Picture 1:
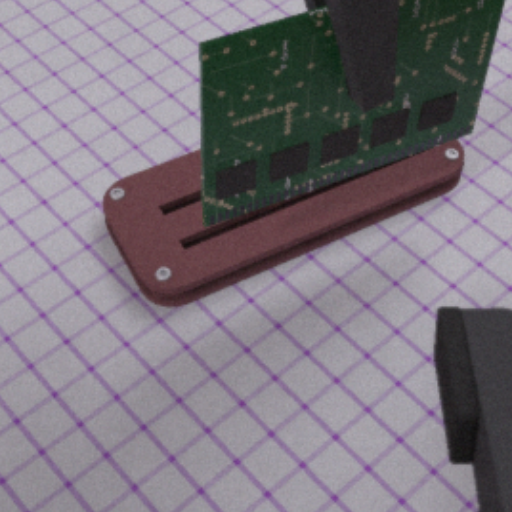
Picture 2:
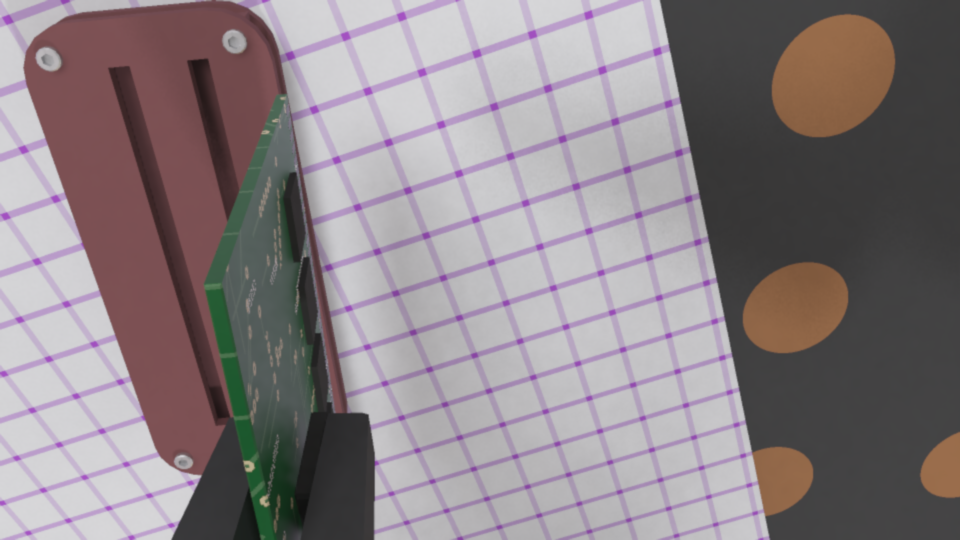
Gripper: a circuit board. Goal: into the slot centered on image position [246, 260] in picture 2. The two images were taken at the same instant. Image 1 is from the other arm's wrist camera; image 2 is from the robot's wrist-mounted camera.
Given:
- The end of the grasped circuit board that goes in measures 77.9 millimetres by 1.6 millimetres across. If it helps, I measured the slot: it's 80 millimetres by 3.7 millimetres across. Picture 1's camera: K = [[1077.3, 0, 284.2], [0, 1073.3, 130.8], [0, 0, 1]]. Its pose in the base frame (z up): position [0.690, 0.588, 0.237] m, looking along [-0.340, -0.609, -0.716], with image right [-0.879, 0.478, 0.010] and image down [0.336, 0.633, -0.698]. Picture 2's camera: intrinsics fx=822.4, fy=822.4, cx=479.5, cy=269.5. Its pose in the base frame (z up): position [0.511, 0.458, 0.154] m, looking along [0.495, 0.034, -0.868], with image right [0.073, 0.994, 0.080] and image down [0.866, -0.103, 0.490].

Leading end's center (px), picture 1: (343, 176)
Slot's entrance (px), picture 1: (311, 192)
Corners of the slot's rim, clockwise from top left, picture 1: (178, 240), (427, 139), (434, 147), (184, 249)
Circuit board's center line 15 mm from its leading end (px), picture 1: (348, 137)
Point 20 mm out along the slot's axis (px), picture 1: (313, 142)
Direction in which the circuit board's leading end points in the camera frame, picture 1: [-0.04, 0.69, 0.73]
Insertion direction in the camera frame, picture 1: [-0.01, 0.70, 0.72]
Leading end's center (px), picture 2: (315, 312)
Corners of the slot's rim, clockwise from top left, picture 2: (186, 60), (208, 58), (293, 417), (277, 419)
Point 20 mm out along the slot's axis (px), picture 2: (227, 315)
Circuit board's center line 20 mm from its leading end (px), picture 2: (307, 379)
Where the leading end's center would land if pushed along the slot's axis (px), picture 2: (326, 253)
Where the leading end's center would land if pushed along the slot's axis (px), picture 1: (339, 230)
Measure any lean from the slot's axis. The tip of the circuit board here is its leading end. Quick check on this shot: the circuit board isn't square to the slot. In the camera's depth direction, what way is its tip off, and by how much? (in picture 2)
Away from the camera, 2°
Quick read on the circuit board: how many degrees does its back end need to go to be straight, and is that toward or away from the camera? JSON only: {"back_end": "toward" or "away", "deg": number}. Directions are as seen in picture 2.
{"back_end": "away", "deg": 2}
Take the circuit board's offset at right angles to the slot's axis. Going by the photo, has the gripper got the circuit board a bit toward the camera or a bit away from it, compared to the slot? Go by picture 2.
A bit toward the camera, 5.9 mm.
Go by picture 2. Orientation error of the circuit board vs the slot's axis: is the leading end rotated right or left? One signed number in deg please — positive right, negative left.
-1
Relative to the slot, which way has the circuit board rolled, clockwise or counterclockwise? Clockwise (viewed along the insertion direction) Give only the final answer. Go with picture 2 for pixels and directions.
Clockwise
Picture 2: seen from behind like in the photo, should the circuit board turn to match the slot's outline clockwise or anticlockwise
anticlockwise
